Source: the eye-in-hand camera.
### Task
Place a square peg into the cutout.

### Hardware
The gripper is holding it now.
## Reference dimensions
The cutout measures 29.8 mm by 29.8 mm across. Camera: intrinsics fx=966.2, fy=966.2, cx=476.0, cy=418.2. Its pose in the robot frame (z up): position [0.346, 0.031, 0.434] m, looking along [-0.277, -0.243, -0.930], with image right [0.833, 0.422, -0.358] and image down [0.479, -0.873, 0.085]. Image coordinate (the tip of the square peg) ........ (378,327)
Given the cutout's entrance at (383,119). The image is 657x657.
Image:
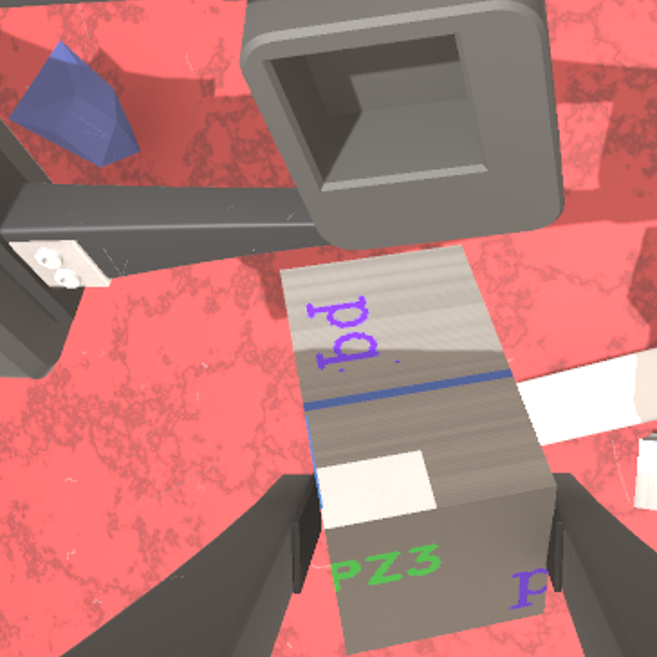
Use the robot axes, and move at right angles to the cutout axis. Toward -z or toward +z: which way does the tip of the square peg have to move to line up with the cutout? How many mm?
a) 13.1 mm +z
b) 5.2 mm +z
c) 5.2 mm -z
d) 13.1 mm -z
a

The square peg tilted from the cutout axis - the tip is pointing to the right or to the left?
Left

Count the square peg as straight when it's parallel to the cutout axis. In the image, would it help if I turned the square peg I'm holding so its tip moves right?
Yes

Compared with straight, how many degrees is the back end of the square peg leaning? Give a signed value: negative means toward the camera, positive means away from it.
-18°

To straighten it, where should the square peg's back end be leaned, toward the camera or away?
It should be leaned away from the camera.

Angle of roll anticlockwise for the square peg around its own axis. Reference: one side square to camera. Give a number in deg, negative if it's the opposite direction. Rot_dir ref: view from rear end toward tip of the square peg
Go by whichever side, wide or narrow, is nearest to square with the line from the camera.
-8

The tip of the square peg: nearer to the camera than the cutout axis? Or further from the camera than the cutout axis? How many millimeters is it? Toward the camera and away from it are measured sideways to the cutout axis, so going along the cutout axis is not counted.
Further, 17.4 mm

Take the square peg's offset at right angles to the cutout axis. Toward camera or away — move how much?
17.4 mm toward the camera.

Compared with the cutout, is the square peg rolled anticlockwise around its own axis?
No

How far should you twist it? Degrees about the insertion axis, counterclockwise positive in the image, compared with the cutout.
+11

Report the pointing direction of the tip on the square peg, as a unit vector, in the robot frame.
[-0.72, 0.35, -0.60]

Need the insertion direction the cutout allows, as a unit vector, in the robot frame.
[-0.57, 0.66, -0.49]
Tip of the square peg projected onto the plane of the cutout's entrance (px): (382,187)
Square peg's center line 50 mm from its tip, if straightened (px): (370,612)
